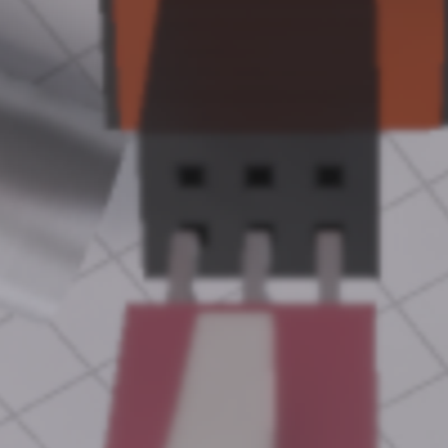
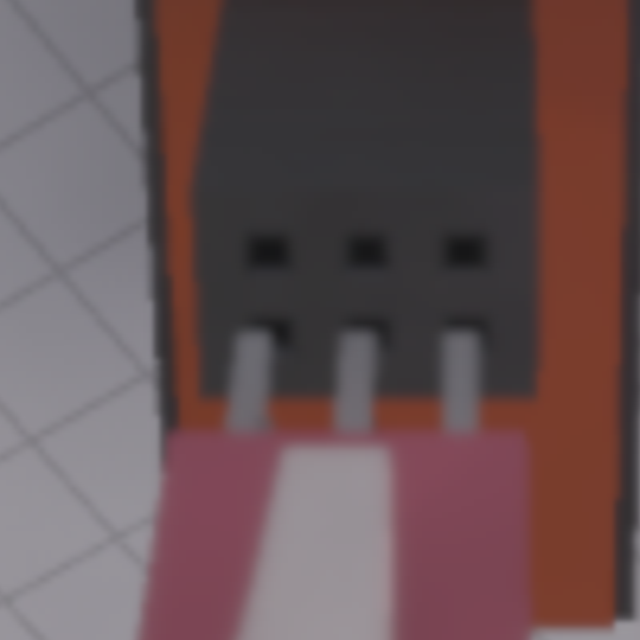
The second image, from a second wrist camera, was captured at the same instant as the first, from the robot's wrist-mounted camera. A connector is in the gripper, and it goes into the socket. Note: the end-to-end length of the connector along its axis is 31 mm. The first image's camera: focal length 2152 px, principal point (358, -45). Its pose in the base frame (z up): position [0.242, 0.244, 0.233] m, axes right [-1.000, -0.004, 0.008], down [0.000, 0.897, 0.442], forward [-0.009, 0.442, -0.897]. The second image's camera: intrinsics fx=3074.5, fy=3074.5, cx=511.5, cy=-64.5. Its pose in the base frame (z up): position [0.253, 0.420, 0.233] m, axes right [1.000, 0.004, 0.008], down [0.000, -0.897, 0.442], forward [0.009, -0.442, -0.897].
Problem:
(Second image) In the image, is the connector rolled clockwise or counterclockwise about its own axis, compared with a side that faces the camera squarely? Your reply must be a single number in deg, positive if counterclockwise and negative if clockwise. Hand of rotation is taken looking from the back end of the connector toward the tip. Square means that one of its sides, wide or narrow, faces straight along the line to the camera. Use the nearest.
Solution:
4
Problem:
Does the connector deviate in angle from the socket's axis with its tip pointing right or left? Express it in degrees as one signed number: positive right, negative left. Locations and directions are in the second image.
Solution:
0
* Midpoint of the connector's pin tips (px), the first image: (258, 272)
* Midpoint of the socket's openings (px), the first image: (260, 207)
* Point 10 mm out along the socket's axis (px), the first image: (255, 285)
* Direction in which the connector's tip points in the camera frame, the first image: [-0.01, -0.44, 0.90]
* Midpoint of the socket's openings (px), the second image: (367, 296)
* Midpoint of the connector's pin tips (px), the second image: (359, 389)
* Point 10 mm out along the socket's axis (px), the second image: (360, 408)
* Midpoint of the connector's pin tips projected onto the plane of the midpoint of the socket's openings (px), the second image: (364, 297)
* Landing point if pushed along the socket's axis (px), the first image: (261, 207)
